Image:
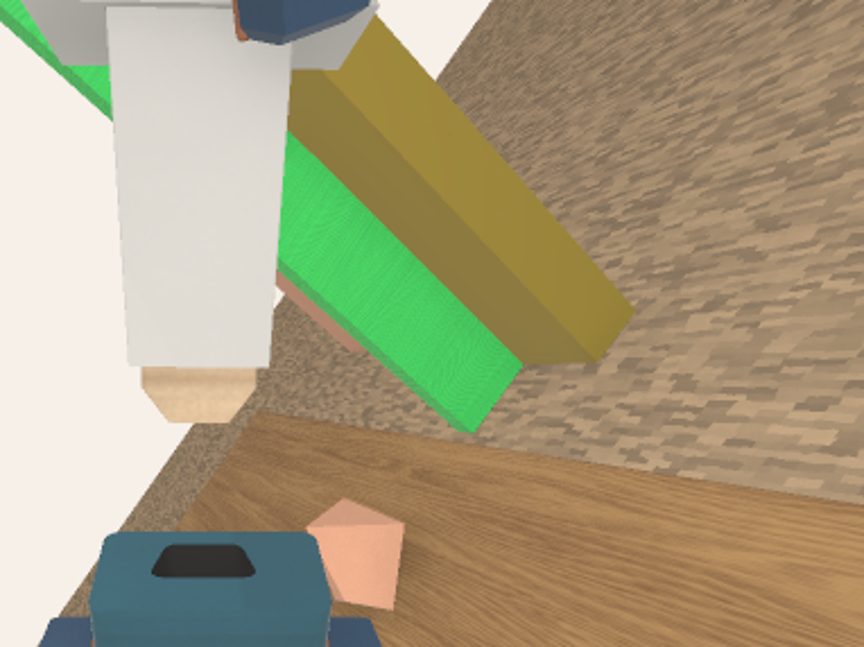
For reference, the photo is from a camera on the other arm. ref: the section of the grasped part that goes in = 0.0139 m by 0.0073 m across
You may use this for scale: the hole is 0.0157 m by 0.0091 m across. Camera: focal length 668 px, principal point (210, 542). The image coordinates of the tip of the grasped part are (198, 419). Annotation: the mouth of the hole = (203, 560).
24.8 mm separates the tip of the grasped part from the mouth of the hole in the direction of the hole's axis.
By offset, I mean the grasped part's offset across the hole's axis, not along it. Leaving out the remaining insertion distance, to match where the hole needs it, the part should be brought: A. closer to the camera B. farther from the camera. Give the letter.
B
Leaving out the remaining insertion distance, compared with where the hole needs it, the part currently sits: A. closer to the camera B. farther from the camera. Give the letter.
A
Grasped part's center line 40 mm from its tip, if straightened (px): (194, 24)
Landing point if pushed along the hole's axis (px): (200, 577)
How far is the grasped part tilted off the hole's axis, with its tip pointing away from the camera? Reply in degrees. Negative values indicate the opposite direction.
-11
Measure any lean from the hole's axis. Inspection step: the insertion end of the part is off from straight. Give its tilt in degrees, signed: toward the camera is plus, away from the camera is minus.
11°
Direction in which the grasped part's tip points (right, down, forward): [-0.01, 0.93, 0.37]
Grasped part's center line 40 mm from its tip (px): (200, 41)
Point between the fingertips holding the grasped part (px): (192, 12)
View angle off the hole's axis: 56 deg
